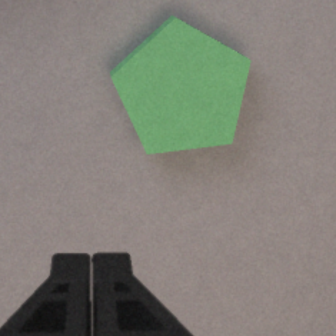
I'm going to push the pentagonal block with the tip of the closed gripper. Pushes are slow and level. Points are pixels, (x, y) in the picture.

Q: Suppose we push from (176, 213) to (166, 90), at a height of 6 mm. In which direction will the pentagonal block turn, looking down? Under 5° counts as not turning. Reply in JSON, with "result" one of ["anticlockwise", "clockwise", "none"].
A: {"result": "clockwise"}
